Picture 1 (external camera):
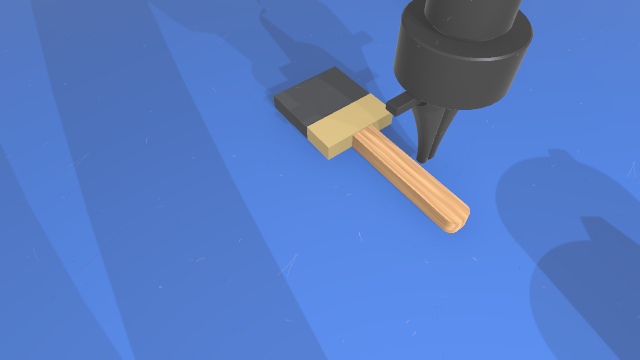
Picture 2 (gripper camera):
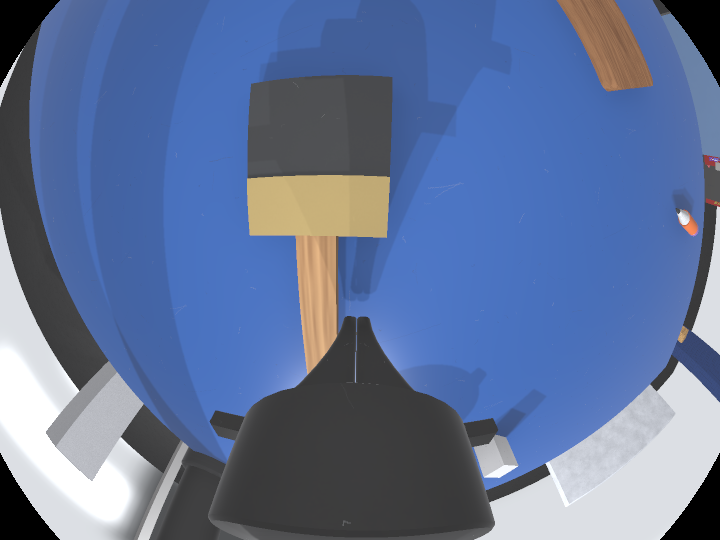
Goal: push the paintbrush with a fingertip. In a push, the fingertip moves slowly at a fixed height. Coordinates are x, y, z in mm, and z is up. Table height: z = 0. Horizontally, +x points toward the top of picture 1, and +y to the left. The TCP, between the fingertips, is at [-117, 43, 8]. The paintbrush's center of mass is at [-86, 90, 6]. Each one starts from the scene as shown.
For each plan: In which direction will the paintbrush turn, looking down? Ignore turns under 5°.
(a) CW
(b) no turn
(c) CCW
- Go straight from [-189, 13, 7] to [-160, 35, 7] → b
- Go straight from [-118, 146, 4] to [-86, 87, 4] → b
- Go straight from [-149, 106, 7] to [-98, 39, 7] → c
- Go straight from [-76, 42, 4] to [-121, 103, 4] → a
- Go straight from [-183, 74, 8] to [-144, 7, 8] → c
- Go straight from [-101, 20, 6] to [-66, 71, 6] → c
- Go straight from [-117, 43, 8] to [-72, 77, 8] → c
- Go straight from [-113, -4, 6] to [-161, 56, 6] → a
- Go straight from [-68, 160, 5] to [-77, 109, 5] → a
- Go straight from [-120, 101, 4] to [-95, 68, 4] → c
